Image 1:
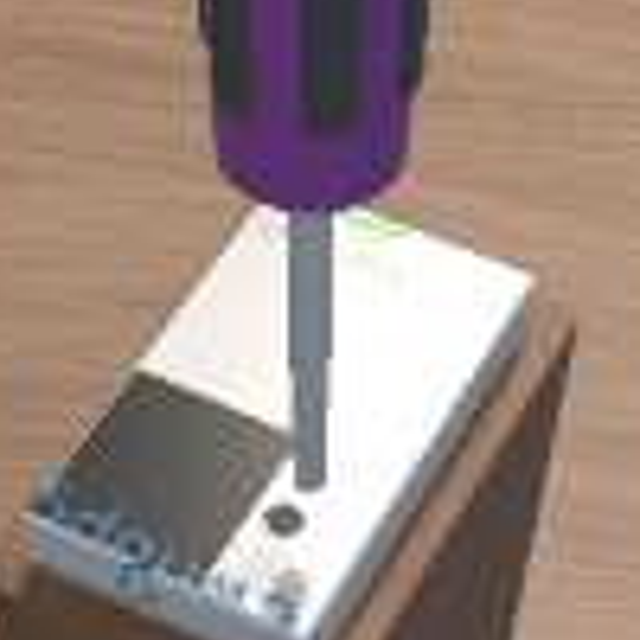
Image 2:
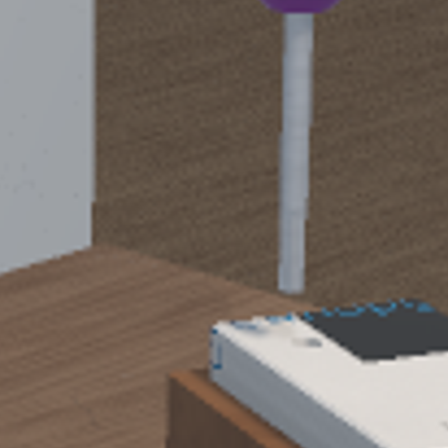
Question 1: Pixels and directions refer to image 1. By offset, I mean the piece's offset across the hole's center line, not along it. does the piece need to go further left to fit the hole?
yes
